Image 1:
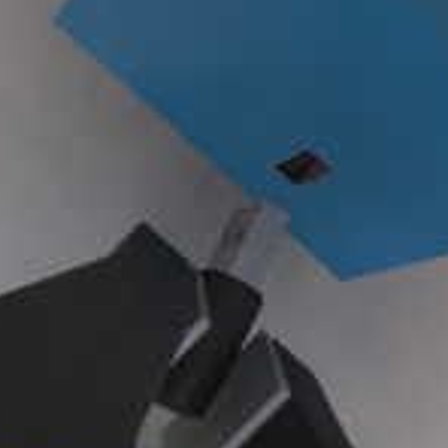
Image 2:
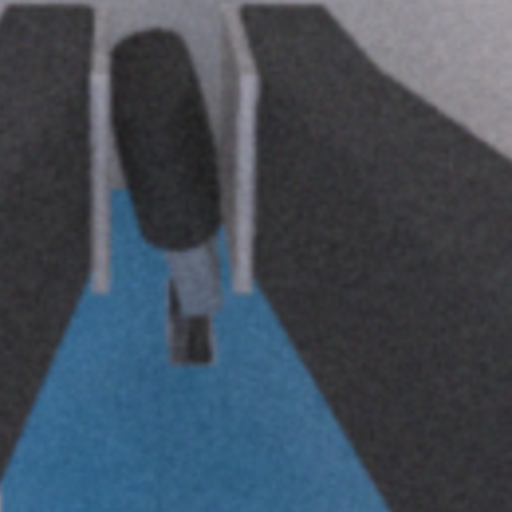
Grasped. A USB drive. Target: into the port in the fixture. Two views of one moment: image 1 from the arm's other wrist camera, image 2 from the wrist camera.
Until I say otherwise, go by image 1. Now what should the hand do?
Tilt the USB drive's back end 11 degrees to the left and 7 degrees nearer to the camera, pivoting on its leading end. Shift the USB drive 0.8 mm to the right and 0.9 mm further from the camera. Then slide it straight in.

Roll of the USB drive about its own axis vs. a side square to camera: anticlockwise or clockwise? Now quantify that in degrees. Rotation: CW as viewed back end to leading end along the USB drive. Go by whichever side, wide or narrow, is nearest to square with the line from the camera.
clockwise, 16 degrees

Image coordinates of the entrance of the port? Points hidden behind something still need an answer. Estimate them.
(302, 168)

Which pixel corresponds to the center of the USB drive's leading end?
(263, 210)

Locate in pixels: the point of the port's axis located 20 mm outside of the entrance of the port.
(223, 271)

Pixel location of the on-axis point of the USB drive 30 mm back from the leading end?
(169, 400)

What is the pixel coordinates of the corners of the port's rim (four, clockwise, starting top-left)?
(274, 166), (309, 148), (333, 171), (296, 187)

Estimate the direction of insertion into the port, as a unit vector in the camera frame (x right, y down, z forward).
[0.60, -0.77, 0.23]

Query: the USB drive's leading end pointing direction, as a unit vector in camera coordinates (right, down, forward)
[0.45, -0.89, 0.11]

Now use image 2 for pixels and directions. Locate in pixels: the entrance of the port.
(190, 321)

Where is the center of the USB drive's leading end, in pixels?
(201, 275)

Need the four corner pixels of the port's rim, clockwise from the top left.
(168, 280), (207, 280), (212, 363), (171, 363)

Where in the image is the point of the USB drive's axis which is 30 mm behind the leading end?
(148, 77)

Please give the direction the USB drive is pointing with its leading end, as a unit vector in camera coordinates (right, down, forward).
[0.21, 0.74, 0.64]

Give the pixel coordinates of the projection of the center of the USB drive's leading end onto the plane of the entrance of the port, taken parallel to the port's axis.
(198, 325)

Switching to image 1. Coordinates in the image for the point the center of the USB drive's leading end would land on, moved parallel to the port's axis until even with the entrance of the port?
(300, 163)

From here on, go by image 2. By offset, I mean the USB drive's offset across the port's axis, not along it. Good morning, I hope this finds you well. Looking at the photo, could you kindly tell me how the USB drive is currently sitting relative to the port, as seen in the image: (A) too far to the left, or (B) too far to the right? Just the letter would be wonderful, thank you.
B
